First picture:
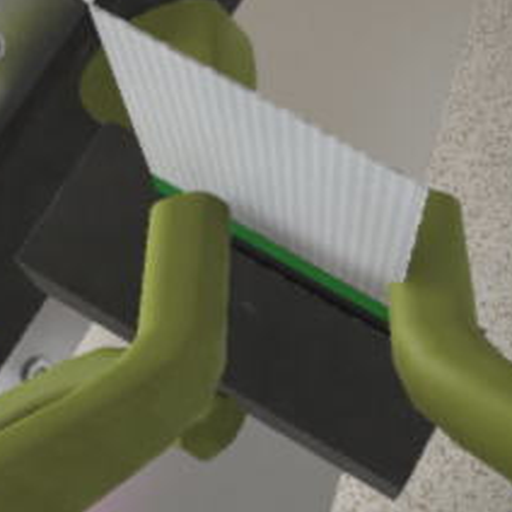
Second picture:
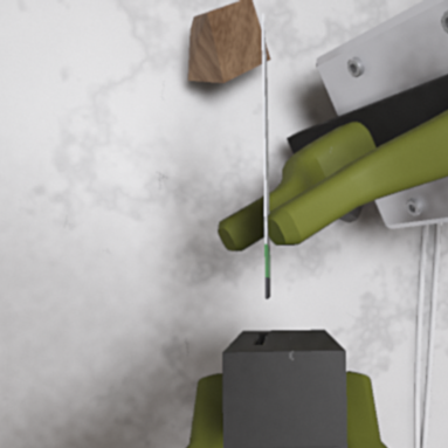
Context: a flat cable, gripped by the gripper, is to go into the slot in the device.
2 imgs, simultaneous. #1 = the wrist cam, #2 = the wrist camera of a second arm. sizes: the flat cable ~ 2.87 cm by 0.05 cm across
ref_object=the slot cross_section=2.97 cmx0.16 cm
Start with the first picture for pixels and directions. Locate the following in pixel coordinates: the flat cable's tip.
(274, 262)
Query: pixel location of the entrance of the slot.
(278, 265)
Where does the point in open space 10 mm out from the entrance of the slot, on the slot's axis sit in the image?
(276, 243)
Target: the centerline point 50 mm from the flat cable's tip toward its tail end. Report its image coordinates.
(255, 99)
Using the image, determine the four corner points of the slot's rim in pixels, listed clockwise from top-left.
(172, 197), (396, 324), (389, 336), (164, 208)
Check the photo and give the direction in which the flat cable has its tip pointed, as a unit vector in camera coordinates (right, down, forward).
[0.01, 0.38, 0.92]
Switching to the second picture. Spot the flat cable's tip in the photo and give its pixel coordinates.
(268, 297)
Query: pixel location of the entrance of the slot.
(261, 338)
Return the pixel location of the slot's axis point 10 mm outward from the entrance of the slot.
(260, 288)
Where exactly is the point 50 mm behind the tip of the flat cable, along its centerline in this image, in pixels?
(265, 49)
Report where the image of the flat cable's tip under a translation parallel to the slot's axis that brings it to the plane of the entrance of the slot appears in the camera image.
(269, 337)
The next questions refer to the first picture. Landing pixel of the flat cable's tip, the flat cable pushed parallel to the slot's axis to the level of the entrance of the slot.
(276, 279)
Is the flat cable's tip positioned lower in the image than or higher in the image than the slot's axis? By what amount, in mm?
Lower, 1.7 mm
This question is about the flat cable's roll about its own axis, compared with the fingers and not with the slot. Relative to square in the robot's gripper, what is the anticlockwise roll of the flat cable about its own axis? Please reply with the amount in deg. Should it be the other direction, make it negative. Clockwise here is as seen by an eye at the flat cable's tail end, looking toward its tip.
-31
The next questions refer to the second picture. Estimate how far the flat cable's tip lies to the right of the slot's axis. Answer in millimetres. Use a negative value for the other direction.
1.6
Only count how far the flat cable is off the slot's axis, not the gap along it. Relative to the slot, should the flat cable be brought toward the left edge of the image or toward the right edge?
It should be brought toward the left edge.
